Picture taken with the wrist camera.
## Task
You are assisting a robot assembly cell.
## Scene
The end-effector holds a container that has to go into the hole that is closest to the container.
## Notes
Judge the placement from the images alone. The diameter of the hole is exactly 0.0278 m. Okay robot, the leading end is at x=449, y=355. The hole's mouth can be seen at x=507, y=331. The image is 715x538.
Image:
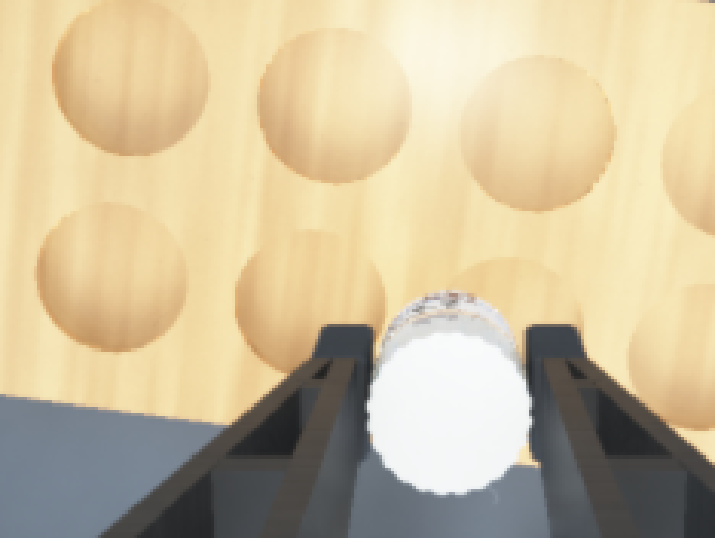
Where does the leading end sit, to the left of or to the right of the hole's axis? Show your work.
Leading end at x=449, y=355, hole at x=507, y=331
Gap along the axis ≈ 17.6 mm
Pushed straight in, it lands at x=449, y=330
Its miss has a component of 58.6 px to the left
Scale that way ≈ 5.46 px/mm
Offset = 58.6 / 5.46 = 10.7 mm
Answer: Left

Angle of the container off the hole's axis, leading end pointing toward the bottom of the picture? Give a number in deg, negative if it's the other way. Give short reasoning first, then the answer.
Leading end at x=449, y=355
30 mm back along its center line: x=449, y=394
If it were straight, that would be at x=448, y=410
The difference has a component of 16.5 px toward the top of the picture
At about 6.82 px/mm, that's 16.5 / 6.82 = 2.4 mm
Its rear end leans asin(2.4 / 30) = 5° that way, so its leading end points toward the bottom of the picture
Answer: 5

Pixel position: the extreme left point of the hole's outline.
x=432, y=331

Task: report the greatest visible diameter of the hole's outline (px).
152 px

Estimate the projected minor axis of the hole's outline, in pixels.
146 px

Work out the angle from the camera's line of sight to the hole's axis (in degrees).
14°

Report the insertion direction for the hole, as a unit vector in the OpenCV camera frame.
[0.00, -0.16, 0.99]
